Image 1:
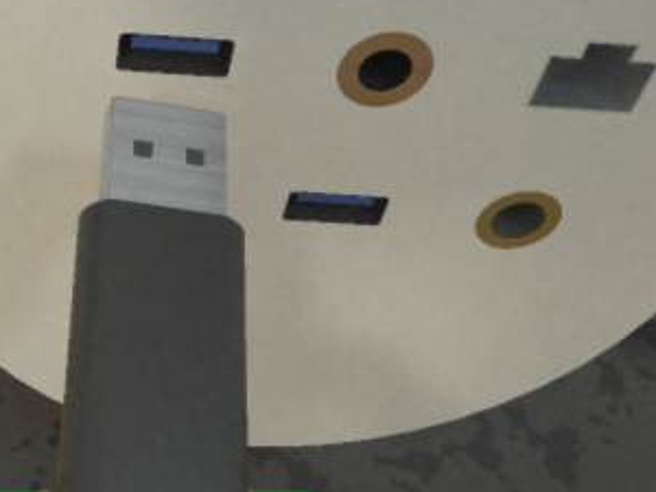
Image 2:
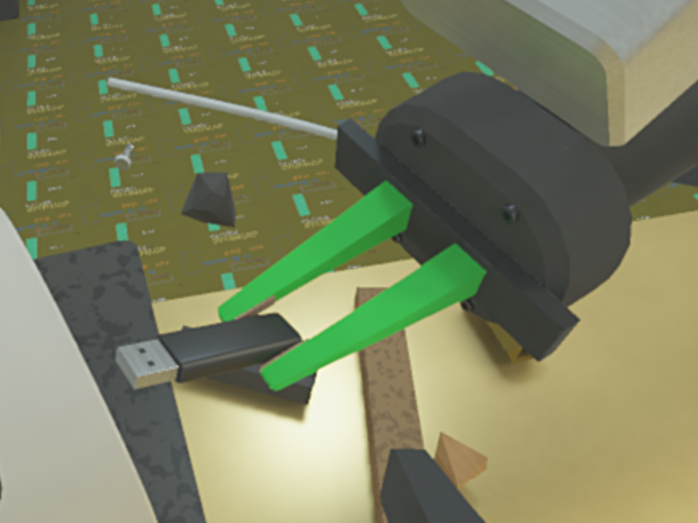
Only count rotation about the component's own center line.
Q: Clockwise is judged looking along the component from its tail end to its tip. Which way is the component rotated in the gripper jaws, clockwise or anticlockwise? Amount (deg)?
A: clockwise, 11 deg
